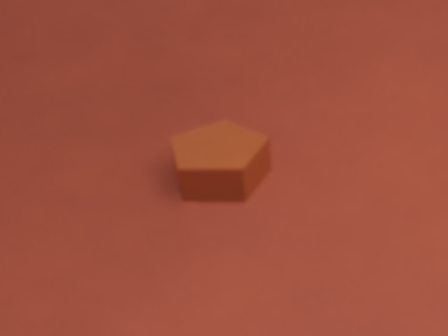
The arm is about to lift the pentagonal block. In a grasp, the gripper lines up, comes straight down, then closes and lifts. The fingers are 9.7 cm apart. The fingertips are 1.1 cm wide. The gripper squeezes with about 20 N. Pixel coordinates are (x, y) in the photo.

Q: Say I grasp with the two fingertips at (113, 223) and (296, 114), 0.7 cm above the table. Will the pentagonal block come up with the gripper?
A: Yes.
